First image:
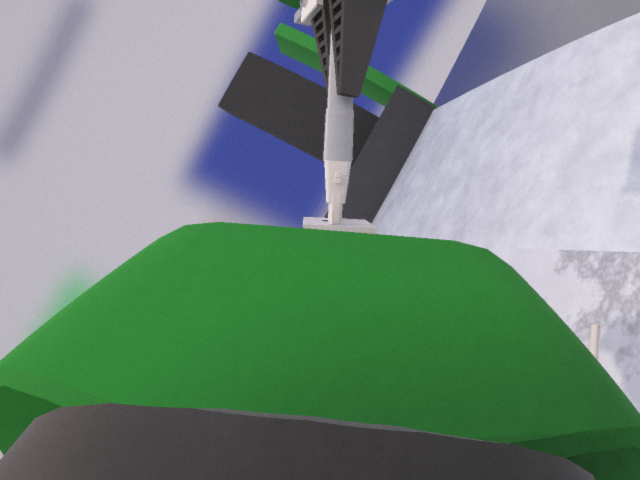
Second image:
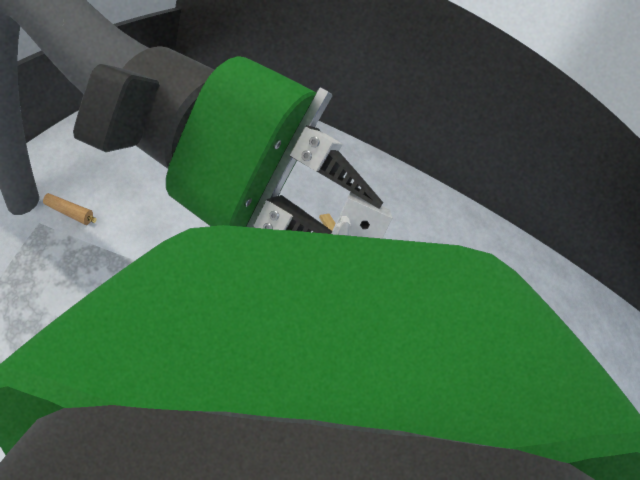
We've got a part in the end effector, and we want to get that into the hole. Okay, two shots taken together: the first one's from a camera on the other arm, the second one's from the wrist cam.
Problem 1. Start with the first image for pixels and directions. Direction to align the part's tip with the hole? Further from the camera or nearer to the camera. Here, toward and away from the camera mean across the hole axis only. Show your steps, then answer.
The first image: tip at [334, 223], hole at [327, 220]
The second image: tip at [344, 219], hole at [364, 224]
Let g be the gap along the axis, d the offset away from the first image's camera, and s the offset to the right in the first image
s ≈ 2.5 mm
In the first image it looks -0.9 mm out along the axis: 0.99 g + 0.11 d = -0.9
In the second image it looks -10.1 mm across the axis (right is positive): 0.88 d - 0.48 s = -10.1
Solving: g = 0.2 mm, d = -10.1 mm
So: Further

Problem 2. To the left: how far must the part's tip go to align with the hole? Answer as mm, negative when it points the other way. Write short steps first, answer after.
Tip at [334, 223], hole at [327, 220]
Gap along the axis ≈ 0.2 mm
Pushed straight in, it lands at [334, 224]
Its miss has a component of 7.0 px to the right
Scale that way ≈ 2.84 px/mm
Offset = 7.0 / 2.84 = 2.5 mm
So: 2.5

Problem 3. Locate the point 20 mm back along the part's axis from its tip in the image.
[337, 164]

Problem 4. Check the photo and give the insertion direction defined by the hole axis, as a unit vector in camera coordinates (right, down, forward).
[-0.05, 0.99, 0.16]

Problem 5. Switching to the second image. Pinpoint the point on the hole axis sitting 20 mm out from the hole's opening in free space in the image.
[364, 236]

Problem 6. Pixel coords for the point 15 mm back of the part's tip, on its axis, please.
[343, 227]

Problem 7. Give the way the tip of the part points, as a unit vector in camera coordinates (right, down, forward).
[0.09, -0.32, 0.94]

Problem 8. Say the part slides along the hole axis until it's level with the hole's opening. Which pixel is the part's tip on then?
[344, 219]
